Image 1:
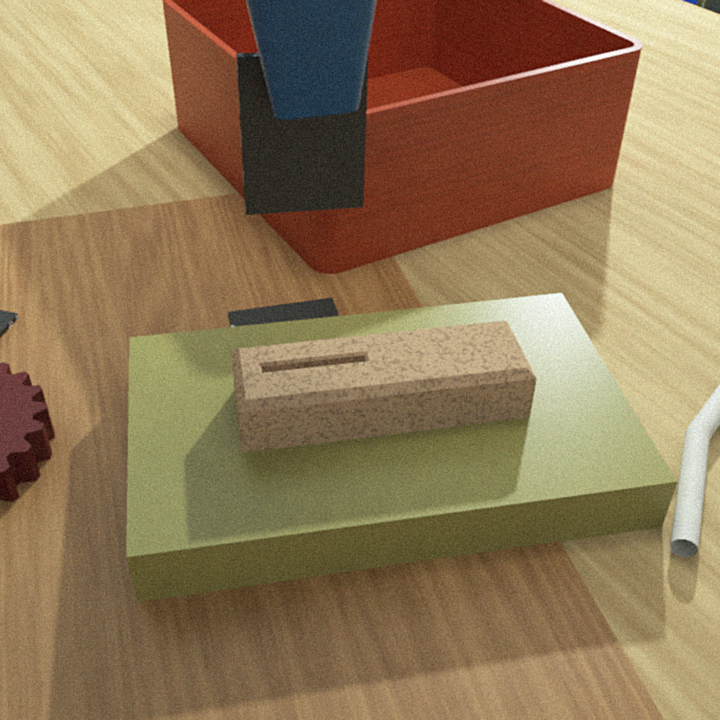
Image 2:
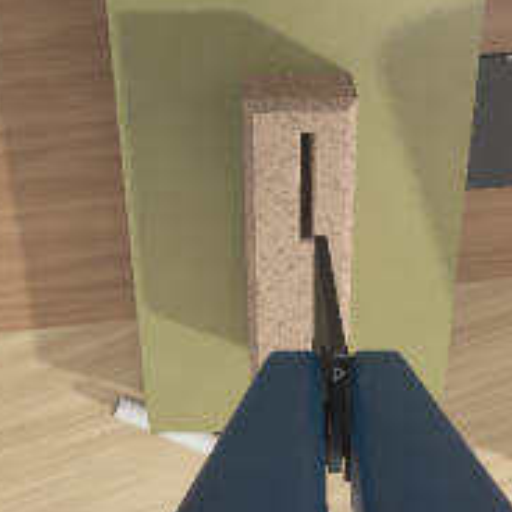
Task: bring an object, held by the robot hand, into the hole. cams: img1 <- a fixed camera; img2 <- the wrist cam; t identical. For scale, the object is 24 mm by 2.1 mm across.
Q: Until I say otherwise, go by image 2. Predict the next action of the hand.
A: Move the object 1.1 mm farther from the camera. Then slide it straight in.
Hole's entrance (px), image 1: (313, 361)
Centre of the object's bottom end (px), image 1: (304, 209)
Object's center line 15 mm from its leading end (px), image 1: (303, 140)
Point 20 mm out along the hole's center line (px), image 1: (311, 291)
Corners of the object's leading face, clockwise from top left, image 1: (244, 210), (361, 203), (363, 207), (245, 215)
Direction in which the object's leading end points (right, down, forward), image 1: [-0.03, 0.79, 0.62]
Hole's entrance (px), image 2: (306, 188)
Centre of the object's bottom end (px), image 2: (319, 294)
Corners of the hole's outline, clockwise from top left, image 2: (300, 133), (312, 133), (311, 240), (299, 241)
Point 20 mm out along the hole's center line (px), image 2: (312, 239)
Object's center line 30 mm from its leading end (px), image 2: (336, 407)
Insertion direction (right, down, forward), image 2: [-0.05, -0.59, 0.81]
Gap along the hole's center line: 40.5 mm
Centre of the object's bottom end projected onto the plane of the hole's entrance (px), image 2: (305, 184)
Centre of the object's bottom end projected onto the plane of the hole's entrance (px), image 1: (309, 362)

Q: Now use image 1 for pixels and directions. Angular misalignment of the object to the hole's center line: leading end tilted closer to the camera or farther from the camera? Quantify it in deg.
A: Closer, 1°
